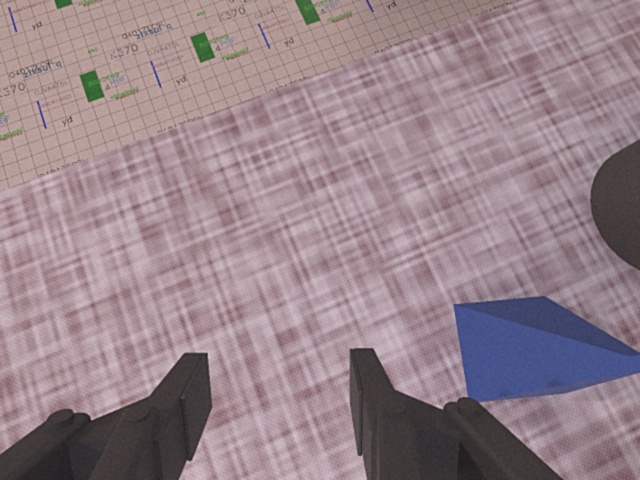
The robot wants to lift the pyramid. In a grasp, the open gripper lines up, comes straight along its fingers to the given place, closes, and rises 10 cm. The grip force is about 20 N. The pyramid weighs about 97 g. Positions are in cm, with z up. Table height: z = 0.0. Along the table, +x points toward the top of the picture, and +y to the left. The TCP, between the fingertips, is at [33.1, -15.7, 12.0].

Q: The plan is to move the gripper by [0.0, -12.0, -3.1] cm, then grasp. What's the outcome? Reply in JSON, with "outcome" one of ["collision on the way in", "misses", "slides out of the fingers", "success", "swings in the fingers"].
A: {"outcome": "success"}
